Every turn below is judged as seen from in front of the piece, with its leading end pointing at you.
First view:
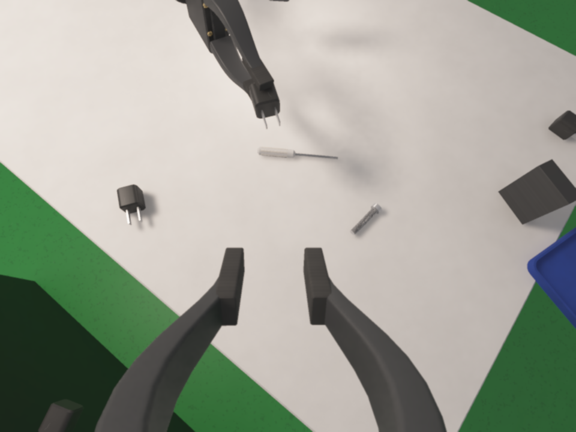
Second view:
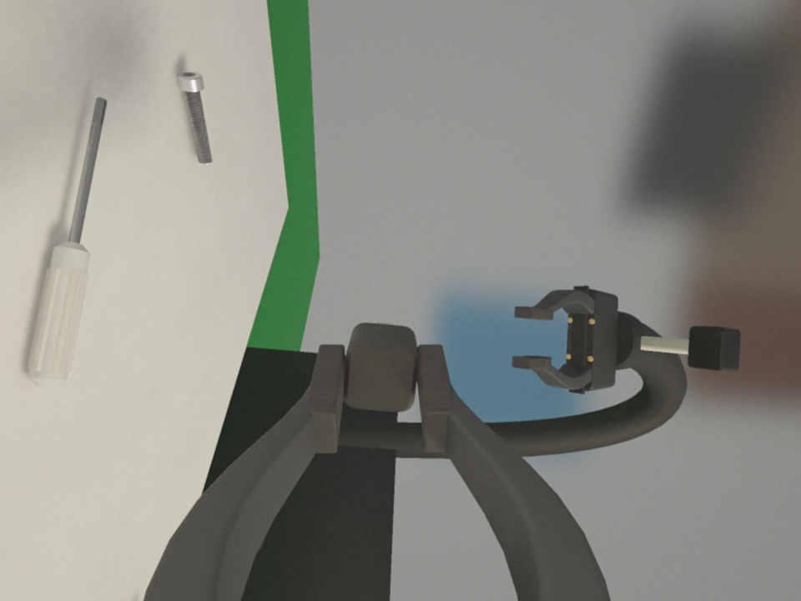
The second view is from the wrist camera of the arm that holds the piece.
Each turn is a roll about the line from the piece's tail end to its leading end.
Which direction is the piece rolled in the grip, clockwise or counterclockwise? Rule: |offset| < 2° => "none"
Counterclockwise
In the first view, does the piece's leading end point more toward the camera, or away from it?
Toward
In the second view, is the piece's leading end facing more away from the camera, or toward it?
Away
